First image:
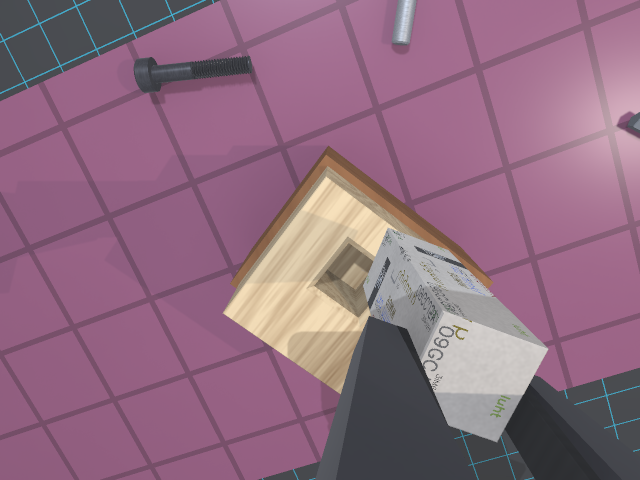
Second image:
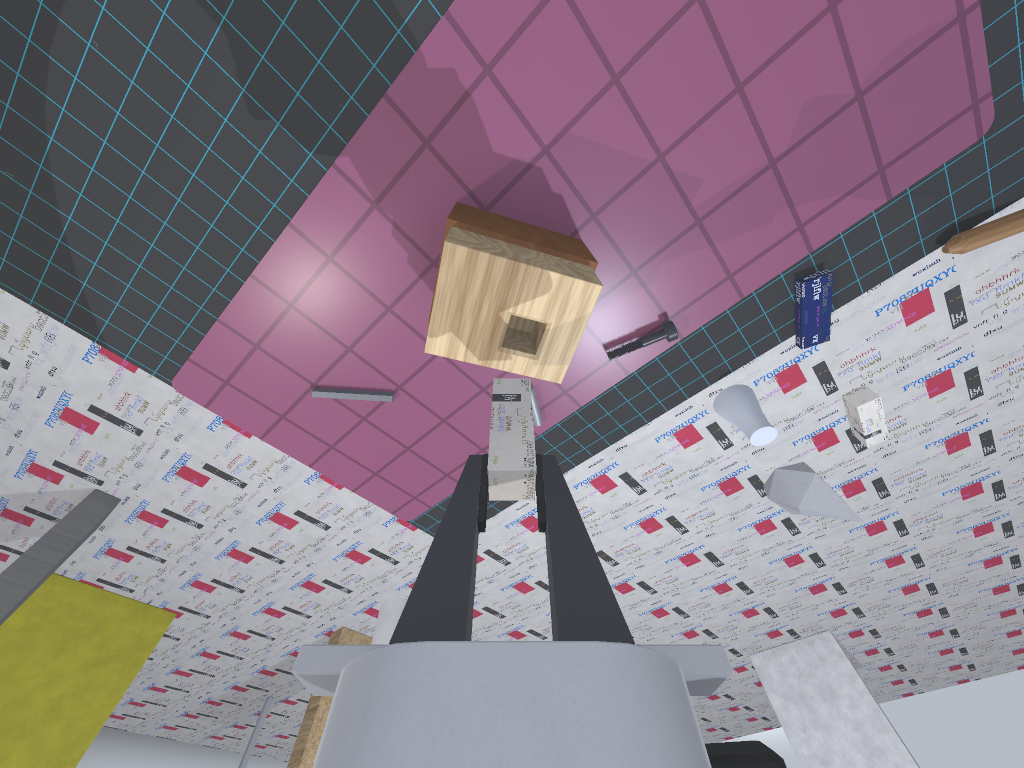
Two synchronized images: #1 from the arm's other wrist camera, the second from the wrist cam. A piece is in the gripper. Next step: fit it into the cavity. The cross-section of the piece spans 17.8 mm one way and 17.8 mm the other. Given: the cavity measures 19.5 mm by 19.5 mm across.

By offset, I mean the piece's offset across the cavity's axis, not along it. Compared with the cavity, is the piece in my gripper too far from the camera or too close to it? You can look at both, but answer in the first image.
It's too close to the camera.

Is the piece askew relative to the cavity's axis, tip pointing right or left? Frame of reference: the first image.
Left

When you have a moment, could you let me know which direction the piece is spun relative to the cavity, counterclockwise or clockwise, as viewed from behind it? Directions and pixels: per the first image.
Counterclockwise

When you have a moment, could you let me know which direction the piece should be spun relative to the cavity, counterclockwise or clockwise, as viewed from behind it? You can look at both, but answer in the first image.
Clockwise
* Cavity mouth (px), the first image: [353, 283]
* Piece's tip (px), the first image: [404, 267]
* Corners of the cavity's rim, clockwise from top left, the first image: [348, 244], [394, 278], [358, 320], [313, 288]
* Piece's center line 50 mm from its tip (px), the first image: [456, 355]
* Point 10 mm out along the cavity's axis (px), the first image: [355, 294]
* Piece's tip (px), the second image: [512, 392]
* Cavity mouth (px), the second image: [524, 337]
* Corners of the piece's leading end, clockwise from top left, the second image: [493, 378], [530, 378], [529, 406], [494, 406]
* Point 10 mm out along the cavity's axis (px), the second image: [525, 346]
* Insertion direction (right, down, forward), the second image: [-0.03, -0.56, 0.83]
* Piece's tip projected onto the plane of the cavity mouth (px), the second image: [510, 366]
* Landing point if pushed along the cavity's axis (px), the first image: [394, 243]

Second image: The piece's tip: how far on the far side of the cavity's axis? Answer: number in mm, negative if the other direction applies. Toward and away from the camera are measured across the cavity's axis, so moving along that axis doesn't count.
17.3

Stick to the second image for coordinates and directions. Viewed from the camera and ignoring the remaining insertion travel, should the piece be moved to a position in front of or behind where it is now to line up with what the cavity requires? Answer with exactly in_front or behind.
in_front
